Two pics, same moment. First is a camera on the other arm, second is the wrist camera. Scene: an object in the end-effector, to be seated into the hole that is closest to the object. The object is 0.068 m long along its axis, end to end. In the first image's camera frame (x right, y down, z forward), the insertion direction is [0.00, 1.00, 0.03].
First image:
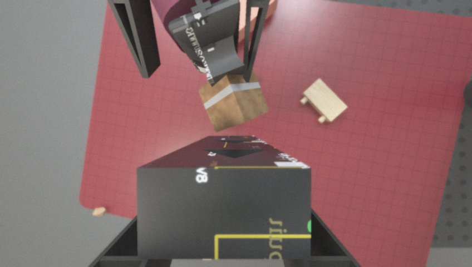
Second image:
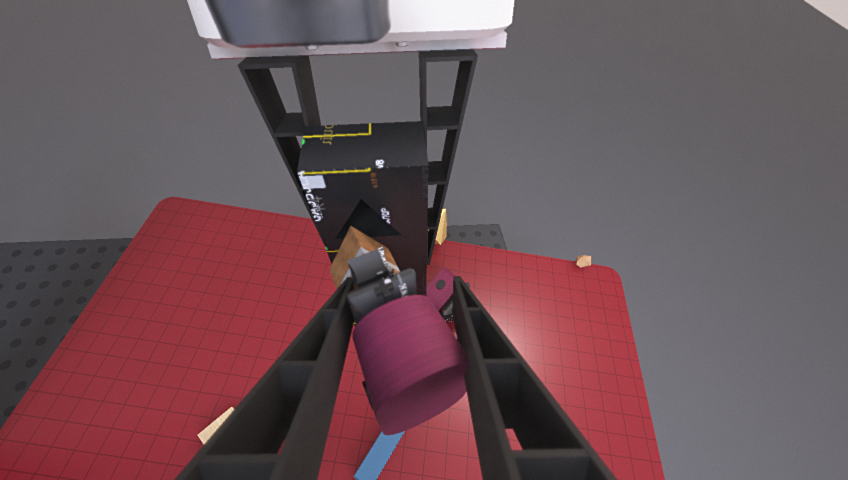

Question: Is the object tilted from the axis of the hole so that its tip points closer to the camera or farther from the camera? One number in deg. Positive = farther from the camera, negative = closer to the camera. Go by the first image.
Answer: +1.5
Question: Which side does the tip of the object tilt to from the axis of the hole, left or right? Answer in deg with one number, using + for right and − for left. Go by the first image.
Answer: +21.7
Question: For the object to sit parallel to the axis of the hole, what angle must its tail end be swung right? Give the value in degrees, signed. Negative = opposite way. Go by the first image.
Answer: +21.7
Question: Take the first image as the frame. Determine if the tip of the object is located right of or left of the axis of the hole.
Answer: right
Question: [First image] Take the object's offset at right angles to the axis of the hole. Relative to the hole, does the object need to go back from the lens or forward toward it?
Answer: Back from the lens, 2 mm.
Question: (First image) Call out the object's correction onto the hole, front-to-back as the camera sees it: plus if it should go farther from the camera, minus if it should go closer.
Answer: +2 mm
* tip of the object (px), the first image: [243, 122]
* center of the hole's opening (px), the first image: [234, 152]
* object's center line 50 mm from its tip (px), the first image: [199, 11]
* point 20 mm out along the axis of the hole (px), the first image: [234, 106]
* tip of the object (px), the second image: [356, 247]
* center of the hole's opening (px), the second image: [366, 225]
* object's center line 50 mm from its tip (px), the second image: [403, 352]
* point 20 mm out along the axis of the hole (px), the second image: [365, 263]
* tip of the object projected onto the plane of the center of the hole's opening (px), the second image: [357, 222]
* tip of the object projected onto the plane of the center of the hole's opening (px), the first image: [243, 152]
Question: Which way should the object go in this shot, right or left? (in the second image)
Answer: It should go right.
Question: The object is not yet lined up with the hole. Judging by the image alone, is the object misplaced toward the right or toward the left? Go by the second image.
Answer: Toward the left
